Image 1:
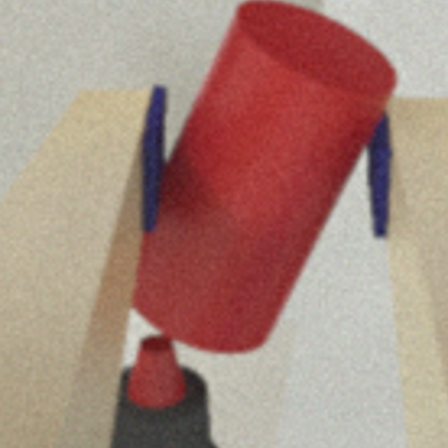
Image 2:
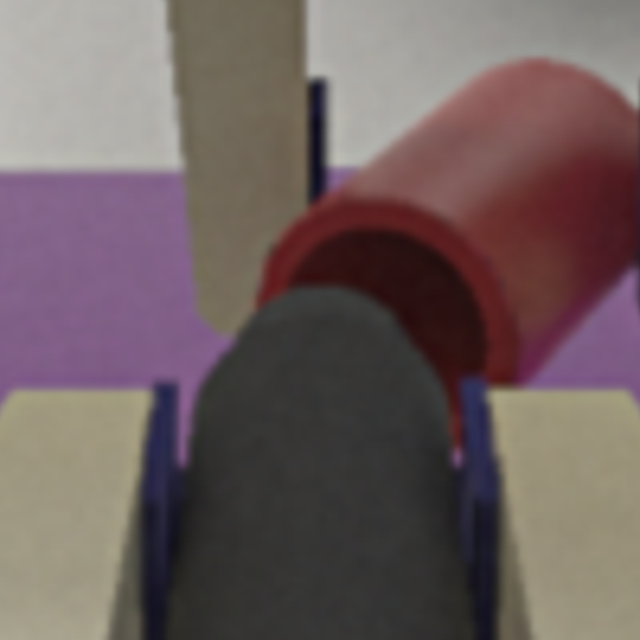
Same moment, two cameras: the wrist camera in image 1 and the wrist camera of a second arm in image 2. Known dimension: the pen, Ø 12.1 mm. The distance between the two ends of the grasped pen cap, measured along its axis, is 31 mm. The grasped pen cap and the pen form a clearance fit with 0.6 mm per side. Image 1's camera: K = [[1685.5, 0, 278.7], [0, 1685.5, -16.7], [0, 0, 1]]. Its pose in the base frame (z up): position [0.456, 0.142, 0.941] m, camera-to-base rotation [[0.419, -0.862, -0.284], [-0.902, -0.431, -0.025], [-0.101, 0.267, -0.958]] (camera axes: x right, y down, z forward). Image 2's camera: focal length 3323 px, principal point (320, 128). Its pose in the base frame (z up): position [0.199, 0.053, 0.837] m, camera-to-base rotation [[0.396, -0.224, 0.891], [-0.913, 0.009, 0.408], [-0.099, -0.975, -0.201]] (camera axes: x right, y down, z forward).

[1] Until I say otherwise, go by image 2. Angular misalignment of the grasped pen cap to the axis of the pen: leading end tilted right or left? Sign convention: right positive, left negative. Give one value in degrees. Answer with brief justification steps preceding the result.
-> Leading end at (383, 331)
30 mm back along its center line: (540, 184)
If it were straight, that would be at (375, 179)
The difference has a component of 163.5 px right
At about 14.63 px/mm, that's 163.5 / 14.63 = 11.2 mm
Its back end leans asin(11.2 / 30) = 22° that way, so its leading end points left
Answer: -22
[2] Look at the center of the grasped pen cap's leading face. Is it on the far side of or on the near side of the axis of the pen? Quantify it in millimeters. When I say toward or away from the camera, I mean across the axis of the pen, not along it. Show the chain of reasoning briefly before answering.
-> Image 2: leading end at (383, 331), pen at (320, 341)
Image 1: leading end at (194, 301), pen at (156, 343)
Let g be the gap along the axis, d the offset away from image 2's camera, and s the offset to the right in image 2
s ≈ 3.8 mm
In image 2 it looks 0.6 mm out along the axis: 0.35 g - 0.94 d + 0.03 s = 0.6
In image 1 it looks 4.2 mm out along the axis: 0.84 g + 0.54 d - 0.05 s = 4.2
Solving: g = 4.5 mm, d = 1.2 mm
Answer: 1.2 mm to the far side
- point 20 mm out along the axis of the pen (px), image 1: (156, 169)
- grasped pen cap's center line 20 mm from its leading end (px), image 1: (271, 141)
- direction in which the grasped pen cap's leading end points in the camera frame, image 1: [-0.40, 0.85, 0.34]
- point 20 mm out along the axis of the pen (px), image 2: (320, 232)
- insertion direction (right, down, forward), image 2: [0.00, 0.29, -0.96]
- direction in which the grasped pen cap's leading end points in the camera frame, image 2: [-0.37, 0.28, -0.89]
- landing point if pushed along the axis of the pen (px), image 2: (384, 358)
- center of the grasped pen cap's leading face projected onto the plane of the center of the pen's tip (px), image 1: (193, 338)
